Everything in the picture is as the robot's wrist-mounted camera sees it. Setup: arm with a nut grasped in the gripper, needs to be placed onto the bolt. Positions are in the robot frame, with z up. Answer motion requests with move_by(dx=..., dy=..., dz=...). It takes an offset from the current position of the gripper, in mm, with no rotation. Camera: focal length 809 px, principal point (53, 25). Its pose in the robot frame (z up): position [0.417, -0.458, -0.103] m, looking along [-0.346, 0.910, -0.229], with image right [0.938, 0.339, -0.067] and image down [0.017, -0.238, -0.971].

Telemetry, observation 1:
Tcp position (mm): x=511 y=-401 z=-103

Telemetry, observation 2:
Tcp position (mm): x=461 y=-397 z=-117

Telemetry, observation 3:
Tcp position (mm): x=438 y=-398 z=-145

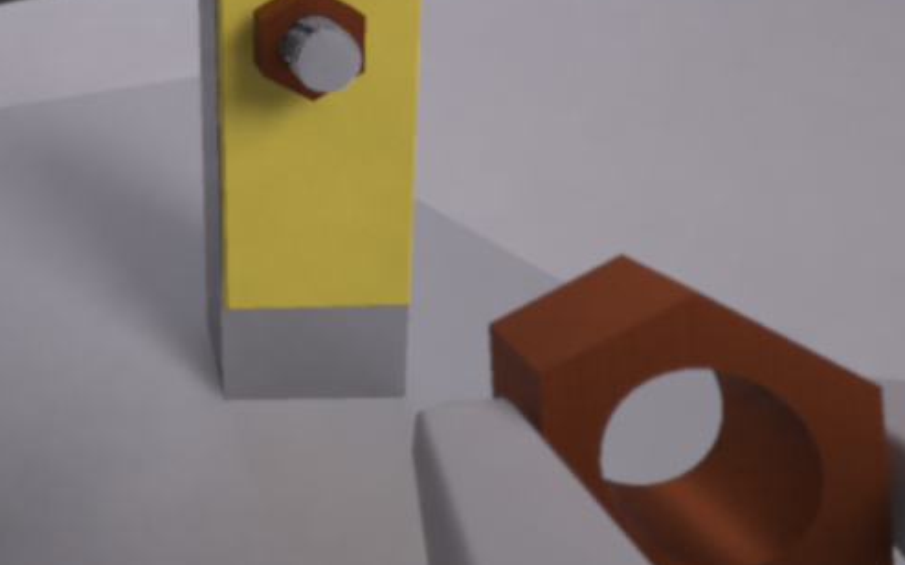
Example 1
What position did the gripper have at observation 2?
x=461 y=-397 z=-117
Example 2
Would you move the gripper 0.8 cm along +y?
move_by(dx=0, dy=8, dz=0)
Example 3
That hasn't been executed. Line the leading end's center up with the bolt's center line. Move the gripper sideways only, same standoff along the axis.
move_by(dx=0, dy=0, dz=2)
